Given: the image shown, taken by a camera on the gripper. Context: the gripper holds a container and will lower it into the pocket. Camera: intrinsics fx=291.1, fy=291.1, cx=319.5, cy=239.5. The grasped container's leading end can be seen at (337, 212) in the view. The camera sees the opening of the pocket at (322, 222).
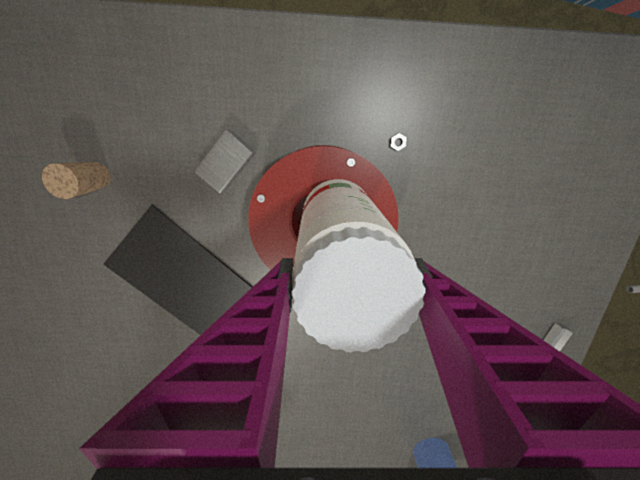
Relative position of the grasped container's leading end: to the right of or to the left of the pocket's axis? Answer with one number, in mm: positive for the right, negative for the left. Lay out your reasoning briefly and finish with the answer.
Leading end at (337, 212), pocket at (322, 222)
Gap along the axis ≈ 19.2 mm
Pushed straight in, it lands at (335, 207)
Its miss has a component of 13.0 px to the right
Scale that way ≈ 1.16 px/mm
Offset = 13.0 / 1.16 = 11.2 mm
So: 11.2
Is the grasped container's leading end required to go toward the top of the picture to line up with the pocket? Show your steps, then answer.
Leading end at (337, 212), pocket at (322, 222)
Gap along the axis ≈ 19.2 mm
Pushed straight in, it lands at (335, 207)
Its miss has a component of 15.1 px toward the top of the picture
Scale that way ≈ 1.13 px/mm
Offset = 15.1 / 1.13 = 13.4 mm
So: No
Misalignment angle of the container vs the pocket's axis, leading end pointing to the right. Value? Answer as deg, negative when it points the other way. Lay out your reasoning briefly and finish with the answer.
Leading end at (337, 212)
50 mm back along its center line: (342, 233)
If it were straight, that would be at (341, 232)
The difference has a component of 0.7 px to the right
At about 1.59 px/mm, that's 0.7 / 1.59 = 0.4 mm
Its rear end leans asin(0.4 / 50) = 0° that way
So: 0
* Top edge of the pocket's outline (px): (322, 190)
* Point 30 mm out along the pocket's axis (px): (323, 233)
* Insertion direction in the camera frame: [0.00, -0.34, 0.94]
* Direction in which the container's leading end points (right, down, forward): [-0.01, -0.35, 0.94]
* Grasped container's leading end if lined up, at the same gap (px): (322, 229)
